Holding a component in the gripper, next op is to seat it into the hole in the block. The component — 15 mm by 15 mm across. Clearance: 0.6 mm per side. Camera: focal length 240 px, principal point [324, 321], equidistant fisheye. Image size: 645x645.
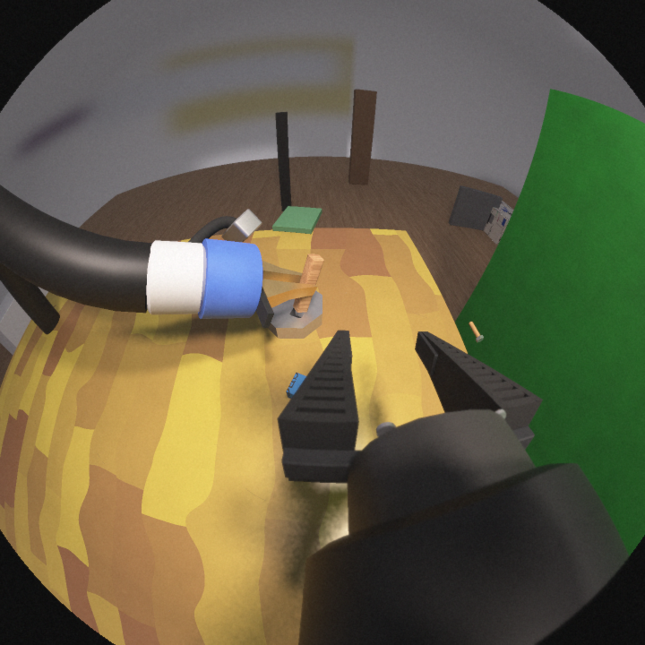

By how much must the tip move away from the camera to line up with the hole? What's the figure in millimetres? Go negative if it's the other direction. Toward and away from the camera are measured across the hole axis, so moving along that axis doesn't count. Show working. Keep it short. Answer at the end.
Tip at [300, 308], hole at [297, 312]
Gap along the axis ≈ 3.2 mm
Pushed straight in, it lands at [300, 310]
Its miss has a component of 1.5 px further from the camera
Scale that way ≈ 0.62 px/mm
Offset = 1.5 / 0.62 = 2.4 mm
=> -2.4

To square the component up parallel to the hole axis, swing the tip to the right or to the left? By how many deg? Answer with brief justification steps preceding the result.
Tip at [300, 308]
50 mm back along its center line: [311, 272]
If it were straight, that would be at [297, 277]
The difference has a component of 14.2 px to the right
At about 0.93 px/mm, that's 14.2 / 0.93 = 15.3 mm
Its top leans asin(15.3 / 50) = 18° that way, so its tip points to the left
=> Right, 18 degrees

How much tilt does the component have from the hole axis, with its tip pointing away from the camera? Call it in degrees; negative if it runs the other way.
-12
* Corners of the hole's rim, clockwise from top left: [294, 305], [306, 309], [300, 318], [288, 314]
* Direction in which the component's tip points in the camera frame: [-0.29, 0.77, 0.57]
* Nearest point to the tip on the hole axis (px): [297, 310]
